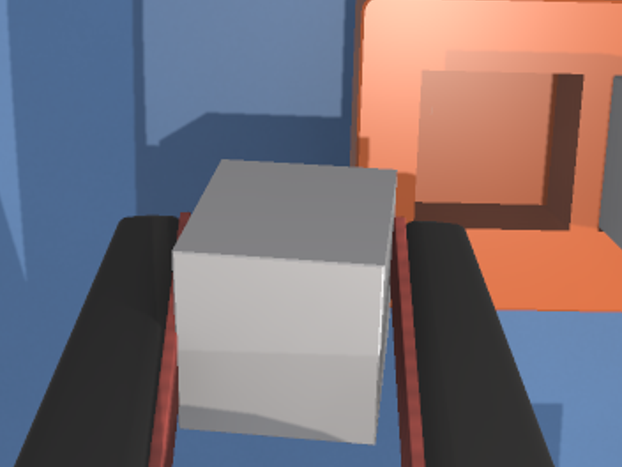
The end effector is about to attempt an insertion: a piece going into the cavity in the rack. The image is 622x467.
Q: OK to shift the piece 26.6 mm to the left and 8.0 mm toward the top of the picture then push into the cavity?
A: Not yet. That move goes the wrong way. Swing the piece's rear end 7° to the right and 9° toward the top of the picture, pivoting on its leading end. Move the piece 26.6 mm to the right and 8.0 mm toward the top of the picture. Then slide it straight in.
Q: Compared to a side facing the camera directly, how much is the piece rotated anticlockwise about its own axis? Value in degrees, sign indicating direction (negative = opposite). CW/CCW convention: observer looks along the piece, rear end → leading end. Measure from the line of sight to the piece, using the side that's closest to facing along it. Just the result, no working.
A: 14
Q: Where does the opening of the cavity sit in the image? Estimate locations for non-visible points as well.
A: (497, 152)
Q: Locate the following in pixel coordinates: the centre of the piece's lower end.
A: (307, 243)
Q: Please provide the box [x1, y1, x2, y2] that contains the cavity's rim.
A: [413, 70, 584, 231]
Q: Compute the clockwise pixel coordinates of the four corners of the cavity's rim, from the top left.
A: (421, 70), (584, 74), (569, 231), (413, 227)
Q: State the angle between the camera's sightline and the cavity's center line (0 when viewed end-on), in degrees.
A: 15°
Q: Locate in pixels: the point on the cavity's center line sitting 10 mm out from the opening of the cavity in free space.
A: (510, 167)
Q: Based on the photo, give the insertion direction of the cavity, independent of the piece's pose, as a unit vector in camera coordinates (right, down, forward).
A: [-0.01, -0.28, 0.96]
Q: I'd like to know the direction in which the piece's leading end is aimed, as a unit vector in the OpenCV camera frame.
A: [0.12, -0.42, 0.90]
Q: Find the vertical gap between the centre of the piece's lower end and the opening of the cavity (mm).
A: 17.7 mm
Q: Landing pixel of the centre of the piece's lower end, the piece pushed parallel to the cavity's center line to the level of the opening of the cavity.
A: (306, 208)
